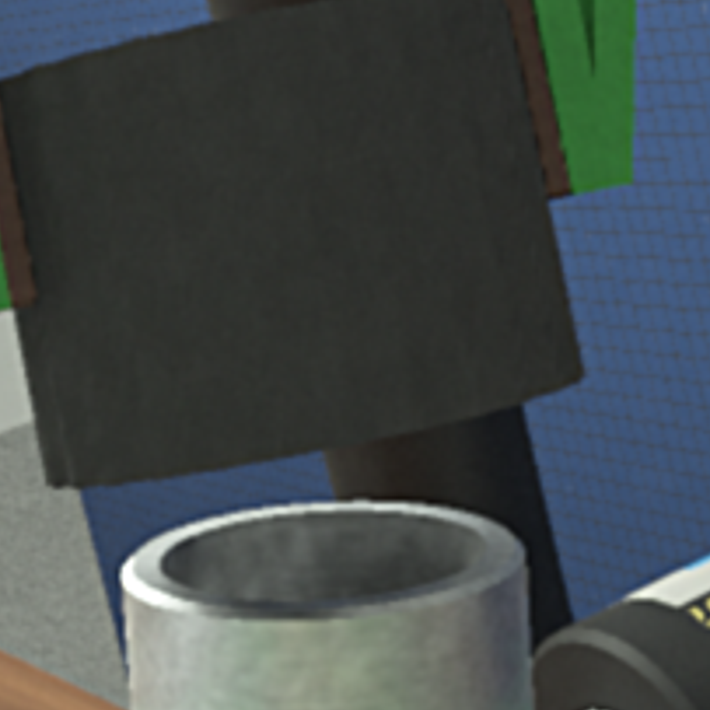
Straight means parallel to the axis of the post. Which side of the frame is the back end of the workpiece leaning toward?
Left
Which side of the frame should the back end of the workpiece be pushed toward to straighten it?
Right
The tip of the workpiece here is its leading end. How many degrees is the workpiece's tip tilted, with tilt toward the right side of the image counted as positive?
8°
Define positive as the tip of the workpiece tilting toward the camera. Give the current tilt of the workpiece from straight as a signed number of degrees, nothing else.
8
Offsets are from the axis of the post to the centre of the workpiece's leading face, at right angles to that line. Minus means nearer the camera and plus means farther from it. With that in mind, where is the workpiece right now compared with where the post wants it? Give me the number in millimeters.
-3 mm
